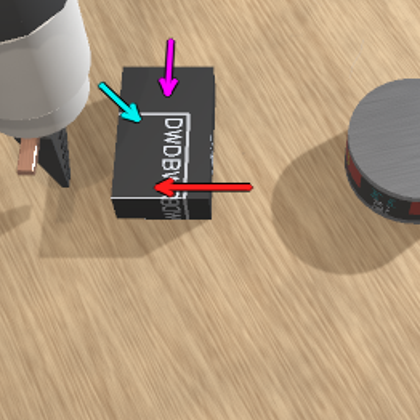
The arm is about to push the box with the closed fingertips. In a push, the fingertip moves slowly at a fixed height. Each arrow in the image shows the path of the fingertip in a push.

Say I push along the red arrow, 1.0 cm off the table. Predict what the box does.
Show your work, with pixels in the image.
The push goes from (249, 187) to (157, 187).
In the image, it goes mostly left.
The center of mass is at (166, 141).
The push's line passes below the center of mass.
Pushing left, below the center of mass, turns it clockwise.
Answer: It slides, and turns clockwise by about 30° (seen from above).
